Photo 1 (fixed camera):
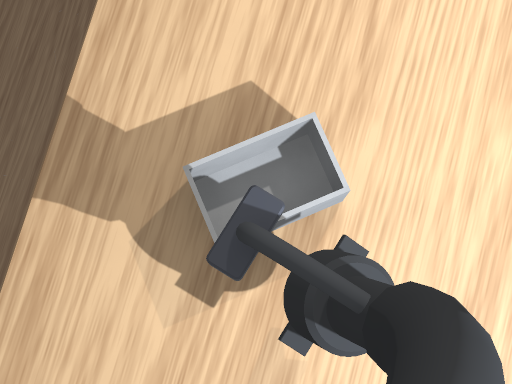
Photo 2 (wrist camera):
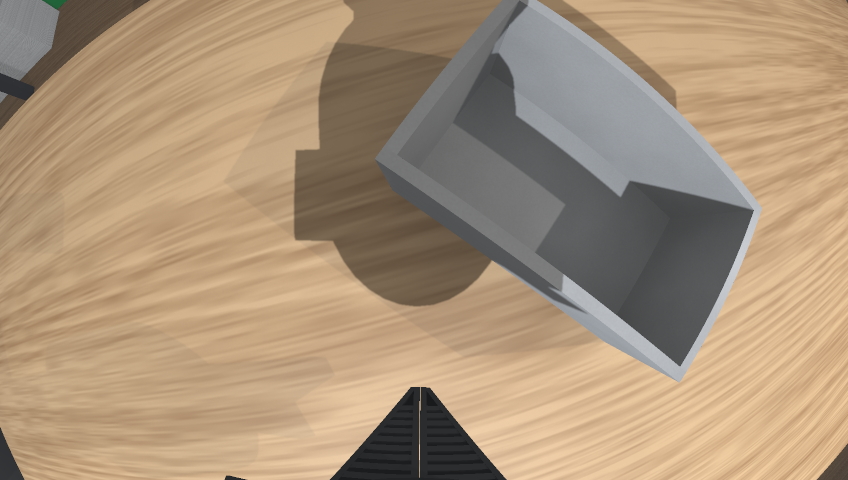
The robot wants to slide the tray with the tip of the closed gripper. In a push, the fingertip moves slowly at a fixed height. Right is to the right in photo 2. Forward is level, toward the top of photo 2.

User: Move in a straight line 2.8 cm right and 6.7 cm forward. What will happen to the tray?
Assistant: It slides, and turns clockwise by about 15° (seen from above).
